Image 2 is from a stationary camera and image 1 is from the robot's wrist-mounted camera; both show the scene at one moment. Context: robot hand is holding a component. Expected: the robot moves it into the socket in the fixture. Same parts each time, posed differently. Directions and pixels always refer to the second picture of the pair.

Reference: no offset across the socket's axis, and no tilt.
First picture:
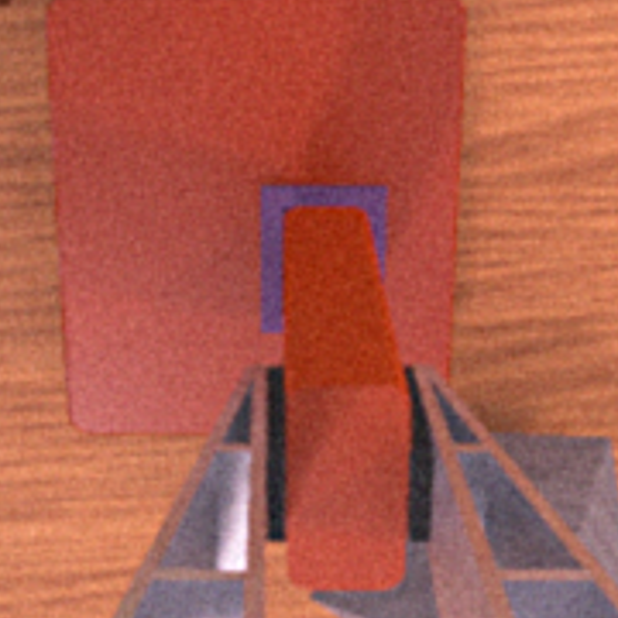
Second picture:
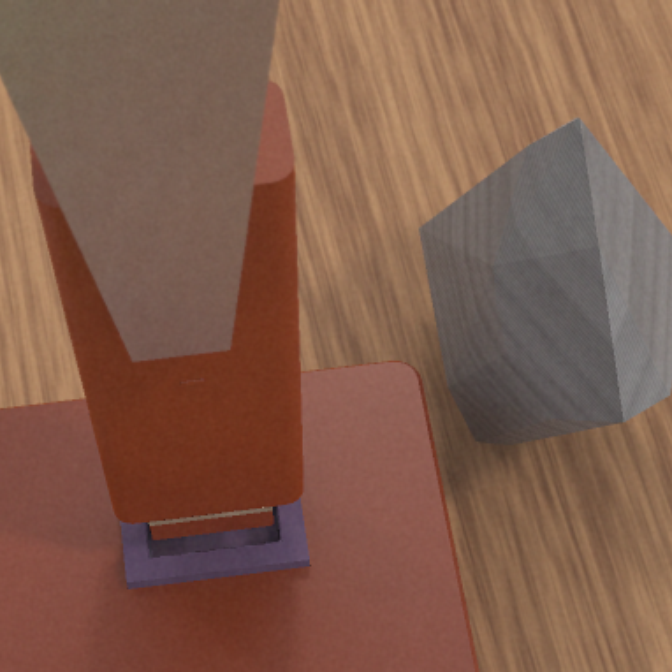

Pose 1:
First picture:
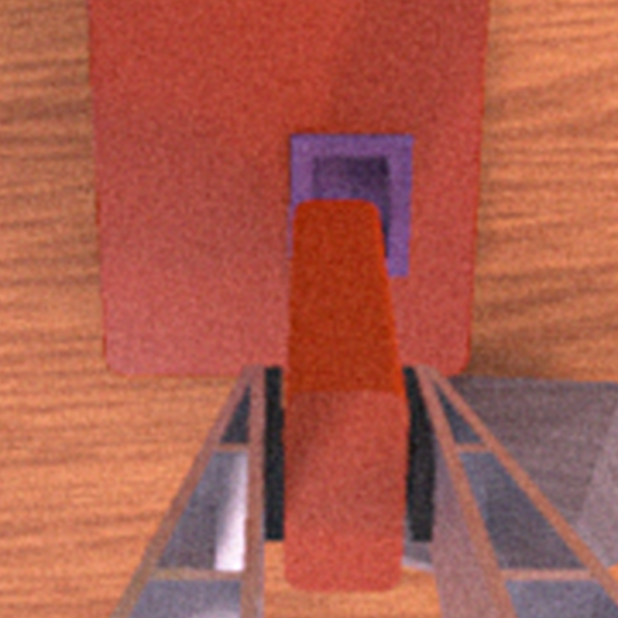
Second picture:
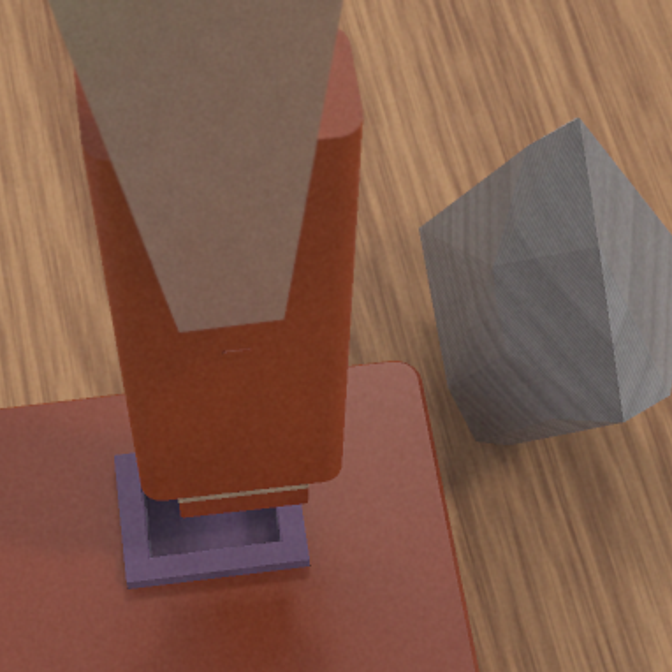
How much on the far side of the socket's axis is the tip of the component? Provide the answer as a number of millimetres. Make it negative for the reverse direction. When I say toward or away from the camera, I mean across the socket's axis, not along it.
-3
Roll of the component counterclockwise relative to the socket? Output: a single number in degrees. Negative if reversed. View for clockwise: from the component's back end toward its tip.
0
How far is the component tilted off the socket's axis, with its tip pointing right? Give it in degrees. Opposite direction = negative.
-1

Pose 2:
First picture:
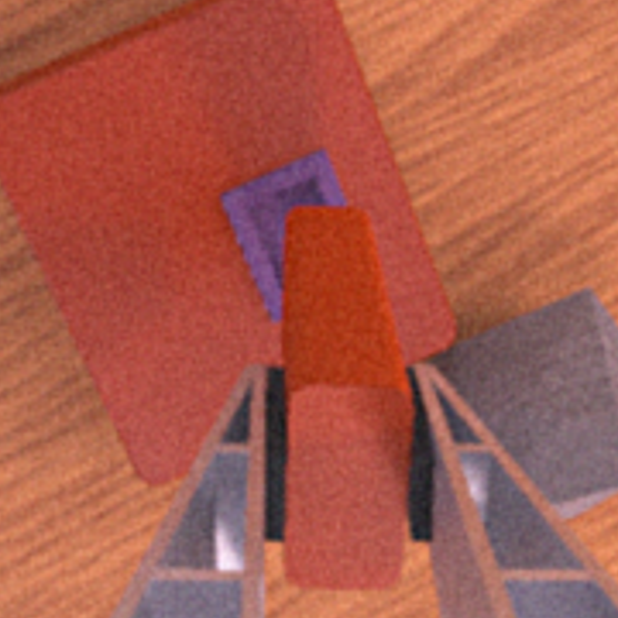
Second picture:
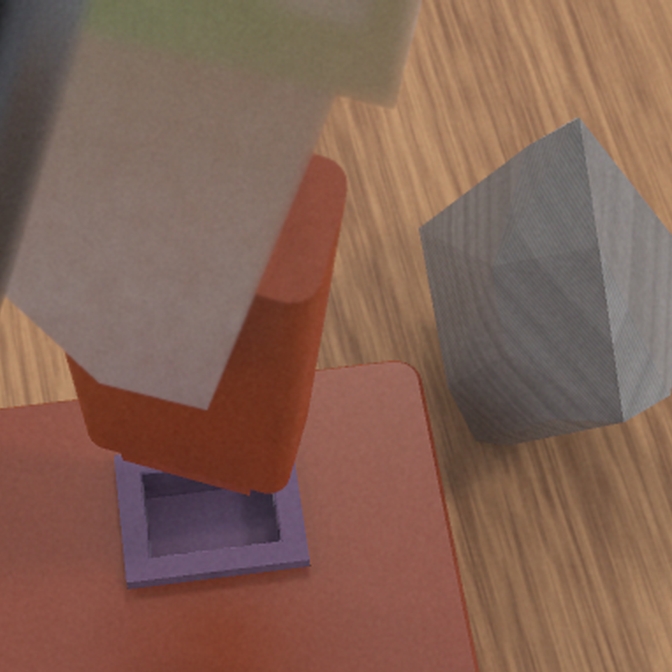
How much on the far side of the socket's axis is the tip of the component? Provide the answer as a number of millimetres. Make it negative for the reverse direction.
-2
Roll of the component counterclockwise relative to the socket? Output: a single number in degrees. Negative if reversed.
-23
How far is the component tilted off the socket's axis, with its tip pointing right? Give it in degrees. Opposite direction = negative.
-1

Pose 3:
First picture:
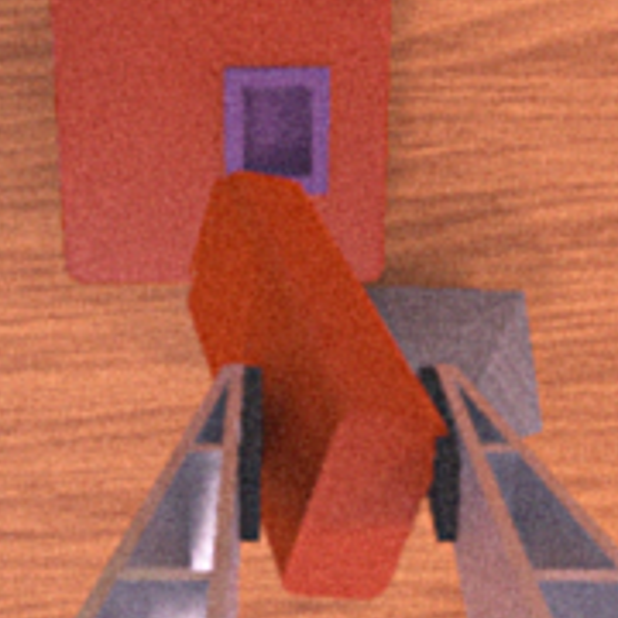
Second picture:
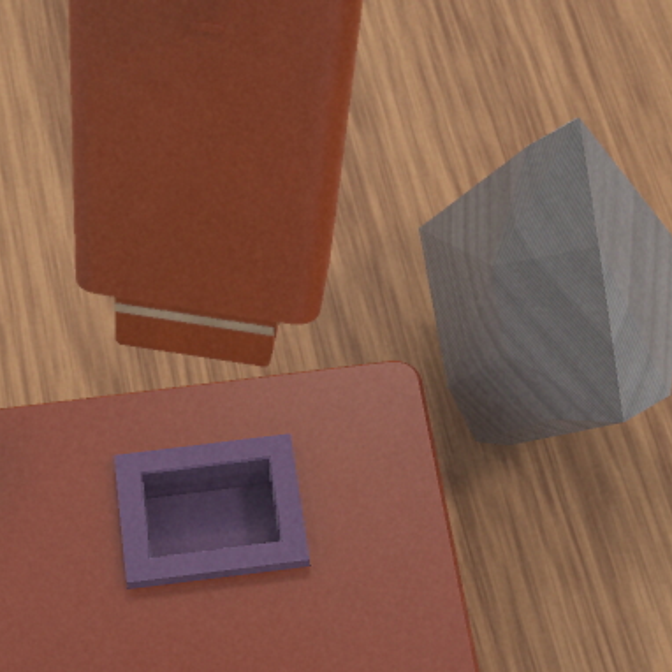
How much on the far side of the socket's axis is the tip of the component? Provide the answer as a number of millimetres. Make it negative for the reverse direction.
-7
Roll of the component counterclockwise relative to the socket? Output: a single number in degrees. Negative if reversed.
-16
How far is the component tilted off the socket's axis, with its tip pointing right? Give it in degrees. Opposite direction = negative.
-8

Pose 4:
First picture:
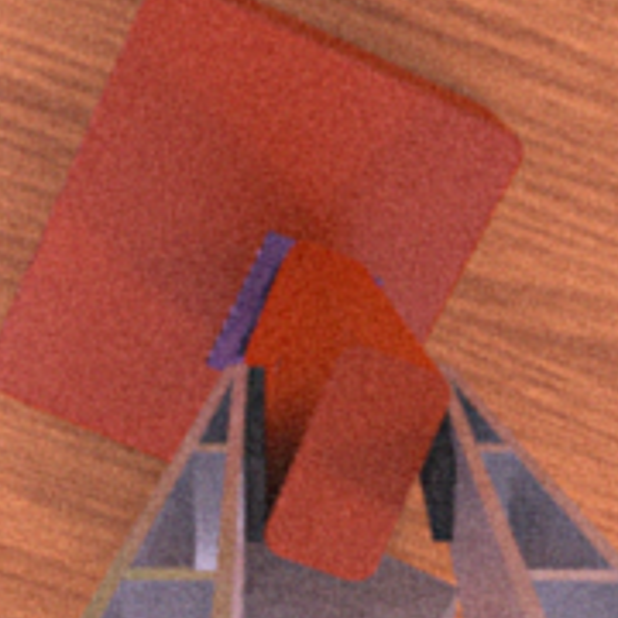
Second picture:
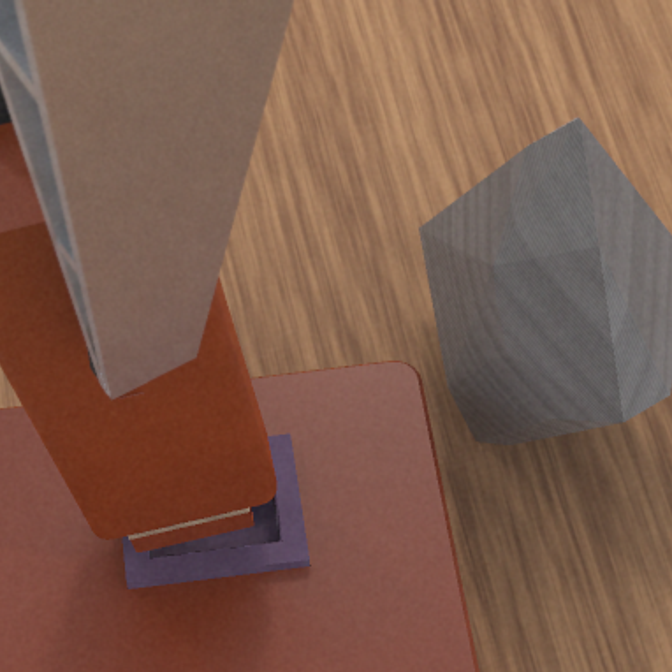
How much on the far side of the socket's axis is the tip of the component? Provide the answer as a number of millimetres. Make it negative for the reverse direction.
0
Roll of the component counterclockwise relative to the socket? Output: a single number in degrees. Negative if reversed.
+3
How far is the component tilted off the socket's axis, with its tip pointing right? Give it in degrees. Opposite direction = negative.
+7
